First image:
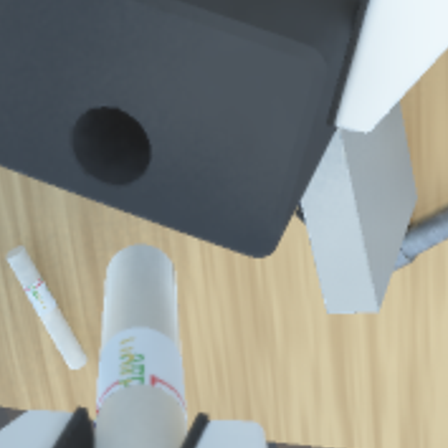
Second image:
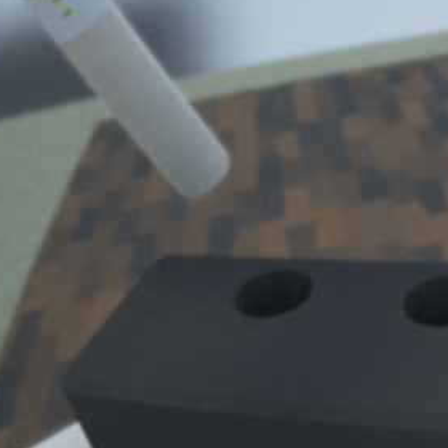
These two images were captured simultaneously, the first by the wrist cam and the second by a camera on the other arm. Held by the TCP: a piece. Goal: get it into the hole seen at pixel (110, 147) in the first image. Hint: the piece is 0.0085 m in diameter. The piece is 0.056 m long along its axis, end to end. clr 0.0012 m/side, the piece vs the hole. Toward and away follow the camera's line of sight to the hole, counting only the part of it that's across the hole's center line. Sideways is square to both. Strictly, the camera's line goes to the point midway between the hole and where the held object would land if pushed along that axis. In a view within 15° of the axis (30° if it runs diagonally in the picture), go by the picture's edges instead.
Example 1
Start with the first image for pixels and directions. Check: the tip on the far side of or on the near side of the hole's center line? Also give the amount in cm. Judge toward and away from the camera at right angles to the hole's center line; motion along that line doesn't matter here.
0.4 cm to the far side
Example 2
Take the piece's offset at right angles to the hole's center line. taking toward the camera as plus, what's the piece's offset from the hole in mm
-4 mm
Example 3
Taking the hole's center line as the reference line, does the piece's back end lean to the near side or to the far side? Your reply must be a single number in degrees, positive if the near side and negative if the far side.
21
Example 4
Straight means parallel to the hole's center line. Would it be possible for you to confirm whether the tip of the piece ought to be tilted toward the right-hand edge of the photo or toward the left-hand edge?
It ought to be tilted toward the right-hand edge.
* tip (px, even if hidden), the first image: (141, 275)
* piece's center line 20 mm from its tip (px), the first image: (140, 337)
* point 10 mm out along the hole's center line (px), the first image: (81, 182)
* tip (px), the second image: (206, 176)
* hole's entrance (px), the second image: (272, 291)
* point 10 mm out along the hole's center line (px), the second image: (255, 226)
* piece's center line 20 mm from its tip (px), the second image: (119, 68)
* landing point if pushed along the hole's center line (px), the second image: (229, 258)
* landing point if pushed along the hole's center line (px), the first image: (174, 223)
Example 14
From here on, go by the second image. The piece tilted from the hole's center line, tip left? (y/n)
no
